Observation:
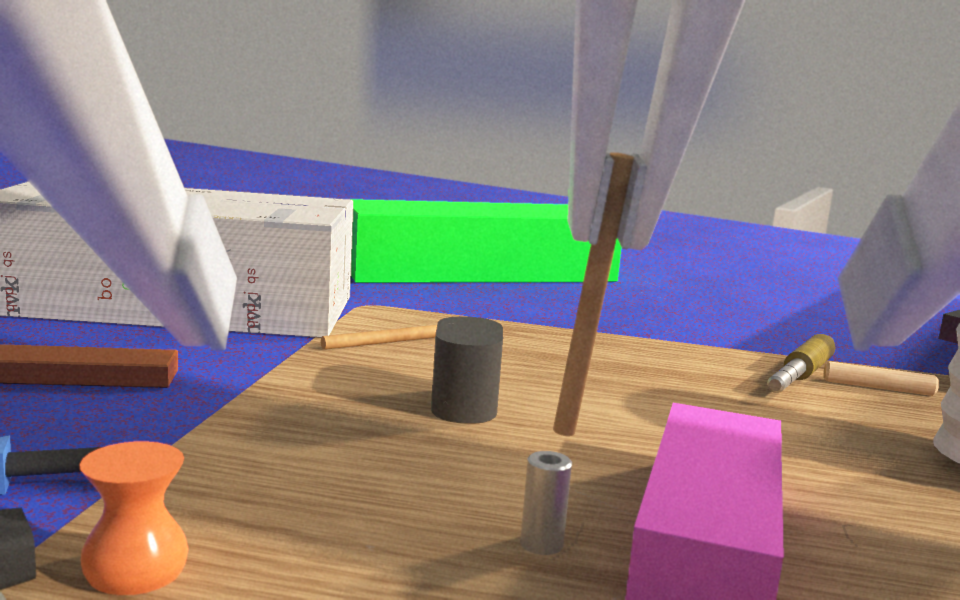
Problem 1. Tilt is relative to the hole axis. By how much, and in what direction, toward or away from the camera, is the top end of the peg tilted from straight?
5° toward the camera

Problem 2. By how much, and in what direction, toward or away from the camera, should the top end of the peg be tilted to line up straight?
5° away from the camera

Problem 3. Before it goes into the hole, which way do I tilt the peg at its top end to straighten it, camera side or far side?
Far side

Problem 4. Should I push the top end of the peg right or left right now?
Left

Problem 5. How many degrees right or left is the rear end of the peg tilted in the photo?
5° right.

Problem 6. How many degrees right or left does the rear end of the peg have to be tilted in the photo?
5° left.

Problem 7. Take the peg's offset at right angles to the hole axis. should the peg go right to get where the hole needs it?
no

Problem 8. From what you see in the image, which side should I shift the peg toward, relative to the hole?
The left

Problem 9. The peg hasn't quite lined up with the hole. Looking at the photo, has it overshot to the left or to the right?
It has overshot to the right.

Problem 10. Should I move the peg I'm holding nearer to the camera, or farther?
I should move it farther.

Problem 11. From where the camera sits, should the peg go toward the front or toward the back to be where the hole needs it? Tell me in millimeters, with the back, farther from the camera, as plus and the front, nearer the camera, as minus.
+2 mm

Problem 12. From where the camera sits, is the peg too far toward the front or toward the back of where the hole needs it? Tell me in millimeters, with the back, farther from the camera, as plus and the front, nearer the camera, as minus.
-2 mm
